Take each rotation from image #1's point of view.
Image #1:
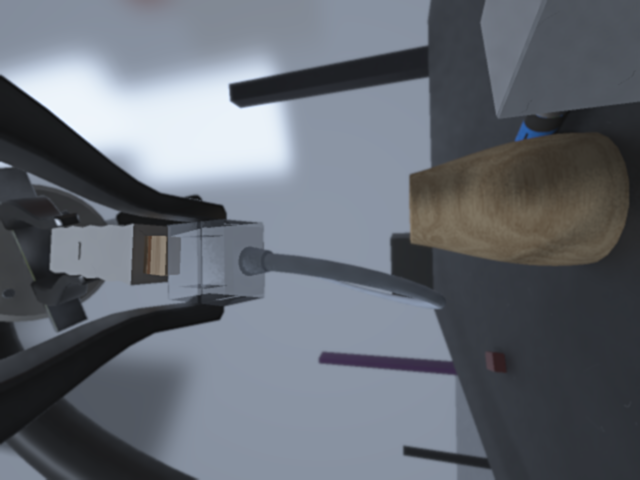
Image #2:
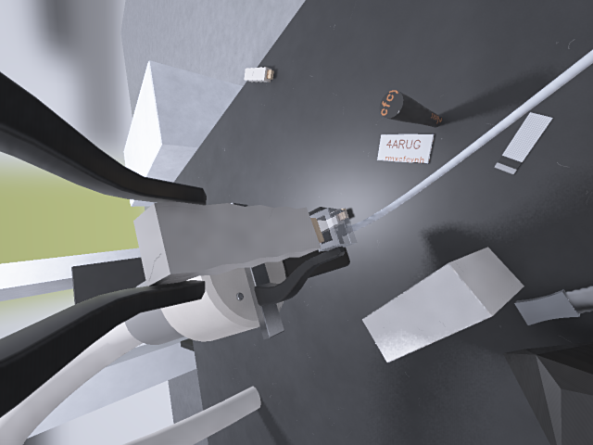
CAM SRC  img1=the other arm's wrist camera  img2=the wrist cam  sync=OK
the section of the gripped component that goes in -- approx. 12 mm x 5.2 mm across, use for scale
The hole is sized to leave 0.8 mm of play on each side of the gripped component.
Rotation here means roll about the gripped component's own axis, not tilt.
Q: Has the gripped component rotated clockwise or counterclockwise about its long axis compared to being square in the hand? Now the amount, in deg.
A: clockwise, 19 degrees
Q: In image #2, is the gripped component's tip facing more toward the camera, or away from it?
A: away
